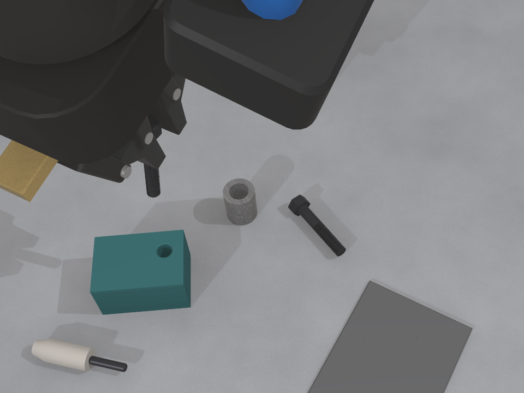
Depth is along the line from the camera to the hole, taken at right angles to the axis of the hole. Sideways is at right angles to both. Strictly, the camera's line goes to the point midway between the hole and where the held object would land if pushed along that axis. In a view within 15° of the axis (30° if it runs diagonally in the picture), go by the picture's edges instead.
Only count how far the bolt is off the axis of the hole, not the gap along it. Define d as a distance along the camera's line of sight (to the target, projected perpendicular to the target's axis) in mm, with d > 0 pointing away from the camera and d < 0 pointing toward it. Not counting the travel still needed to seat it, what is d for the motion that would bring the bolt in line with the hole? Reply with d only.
-2
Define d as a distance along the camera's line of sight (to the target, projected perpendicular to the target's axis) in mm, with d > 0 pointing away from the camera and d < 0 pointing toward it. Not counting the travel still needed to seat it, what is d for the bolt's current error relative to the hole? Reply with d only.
2
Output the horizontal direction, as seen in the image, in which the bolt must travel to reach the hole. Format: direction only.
left
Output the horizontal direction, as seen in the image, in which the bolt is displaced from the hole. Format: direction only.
right
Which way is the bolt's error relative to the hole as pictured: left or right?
Right
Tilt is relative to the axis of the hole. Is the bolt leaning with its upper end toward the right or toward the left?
Its upper end is leaning toward the right.
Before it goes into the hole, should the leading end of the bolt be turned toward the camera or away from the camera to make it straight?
away
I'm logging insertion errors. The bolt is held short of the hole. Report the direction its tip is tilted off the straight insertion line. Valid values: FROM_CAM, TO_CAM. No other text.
TO_CAM
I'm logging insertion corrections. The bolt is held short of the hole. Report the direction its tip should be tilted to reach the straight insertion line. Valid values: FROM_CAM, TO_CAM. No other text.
FROM_CAM
